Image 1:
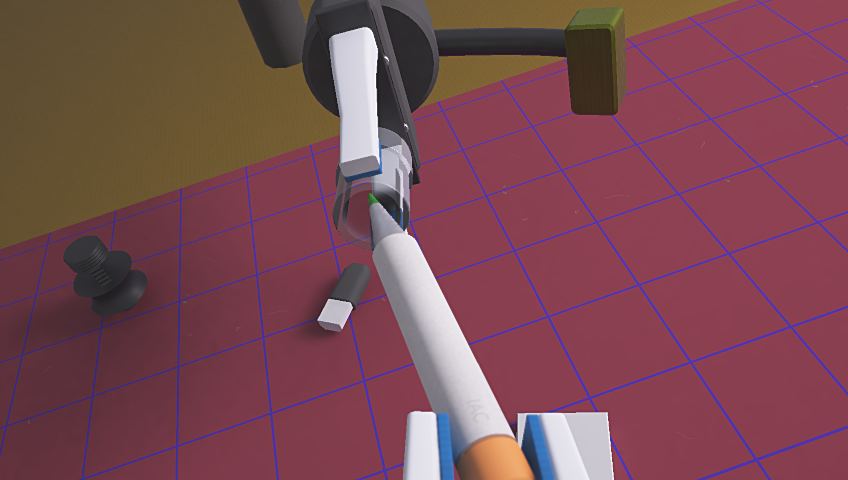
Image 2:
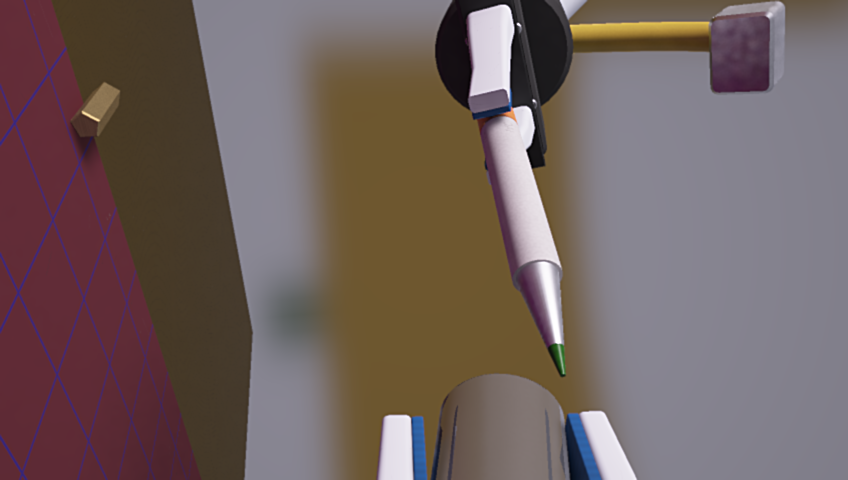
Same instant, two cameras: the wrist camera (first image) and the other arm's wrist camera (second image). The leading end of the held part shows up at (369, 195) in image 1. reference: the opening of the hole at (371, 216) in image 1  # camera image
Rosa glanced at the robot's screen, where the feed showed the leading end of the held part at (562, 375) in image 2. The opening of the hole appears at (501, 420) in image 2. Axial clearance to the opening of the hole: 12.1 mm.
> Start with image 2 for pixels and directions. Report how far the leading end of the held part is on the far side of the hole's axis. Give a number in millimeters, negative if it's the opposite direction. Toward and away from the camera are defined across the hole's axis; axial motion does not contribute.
-2.0
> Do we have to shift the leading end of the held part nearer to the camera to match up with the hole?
No
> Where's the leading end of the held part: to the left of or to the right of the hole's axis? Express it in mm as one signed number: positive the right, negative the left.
13.7
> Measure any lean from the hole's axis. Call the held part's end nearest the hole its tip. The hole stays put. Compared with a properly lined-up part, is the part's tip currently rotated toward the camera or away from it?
The tip is rotated 14.4° away from the camera.
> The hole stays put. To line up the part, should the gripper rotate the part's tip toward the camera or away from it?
Rotate the tip 14.4° toward the camera.
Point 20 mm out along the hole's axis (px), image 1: (369, 245)
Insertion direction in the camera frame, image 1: [-0.04, -0.49, 0.87]
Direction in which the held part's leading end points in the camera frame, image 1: [-0.30, -0.57, 0.77]
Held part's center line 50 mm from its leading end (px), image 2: (524, 229)
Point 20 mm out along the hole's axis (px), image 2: (502, 360)
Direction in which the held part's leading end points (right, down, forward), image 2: [0.06, 0.67, -0.74]
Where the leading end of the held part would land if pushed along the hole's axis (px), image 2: (566, 413)
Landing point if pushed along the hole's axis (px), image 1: (371, 179)
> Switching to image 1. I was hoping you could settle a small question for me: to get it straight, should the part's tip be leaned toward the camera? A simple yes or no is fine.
No
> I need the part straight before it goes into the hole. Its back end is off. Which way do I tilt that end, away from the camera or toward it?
Toward the camera.
